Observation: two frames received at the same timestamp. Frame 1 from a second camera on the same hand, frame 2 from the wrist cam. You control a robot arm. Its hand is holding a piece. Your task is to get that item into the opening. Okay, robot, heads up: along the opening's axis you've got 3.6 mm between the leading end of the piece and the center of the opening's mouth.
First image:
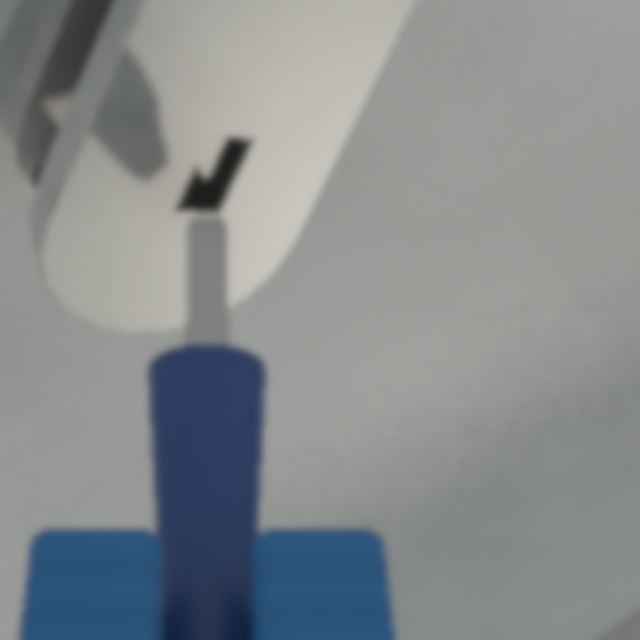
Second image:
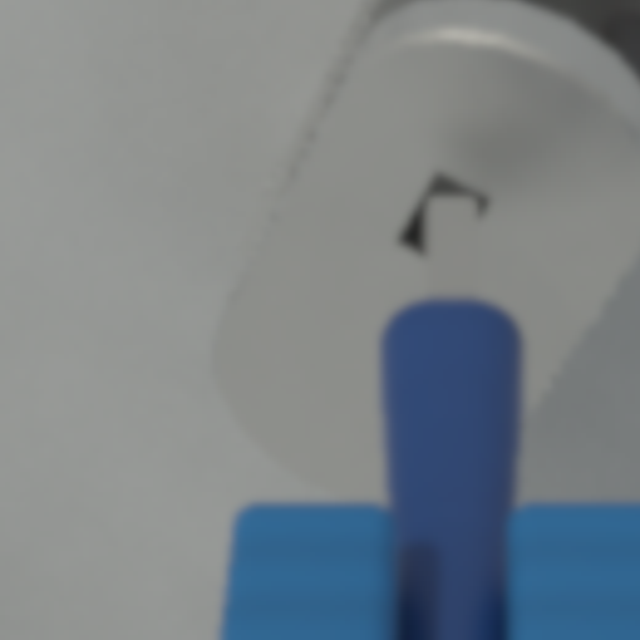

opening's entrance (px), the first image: (214, 174)
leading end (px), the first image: (207, 240)
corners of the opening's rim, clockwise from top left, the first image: (209, 133), (255, 138), (219, 215), (173, 210)
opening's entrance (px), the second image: (442, 221)
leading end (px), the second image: (451, 235)
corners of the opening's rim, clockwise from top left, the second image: (436, 169), (491, 199), (448, 270), (395, 241)
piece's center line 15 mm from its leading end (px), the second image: (451, 419)
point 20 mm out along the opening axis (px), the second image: (347, 490)
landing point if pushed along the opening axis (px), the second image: (466, 193)
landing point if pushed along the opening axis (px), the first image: (195, 206)
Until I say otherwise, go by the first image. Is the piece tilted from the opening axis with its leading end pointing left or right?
right
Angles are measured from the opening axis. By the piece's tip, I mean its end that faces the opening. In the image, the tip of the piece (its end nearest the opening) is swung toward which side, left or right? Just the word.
right
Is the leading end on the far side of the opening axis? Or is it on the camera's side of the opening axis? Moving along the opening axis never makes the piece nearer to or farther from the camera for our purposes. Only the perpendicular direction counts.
far side
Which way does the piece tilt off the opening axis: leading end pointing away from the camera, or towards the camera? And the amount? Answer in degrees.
4.3° towards
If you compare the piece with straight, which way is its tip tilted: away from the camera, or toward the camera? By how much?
Toward the camera, 4.3 degrees
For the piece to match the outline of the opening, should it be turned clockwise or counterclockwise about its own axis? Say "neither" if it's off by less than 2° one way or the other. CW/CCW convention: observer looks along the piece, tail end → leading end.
clockwise
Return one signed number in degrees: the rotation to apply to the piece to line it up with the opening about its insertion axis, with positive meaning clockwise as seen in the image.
23.4
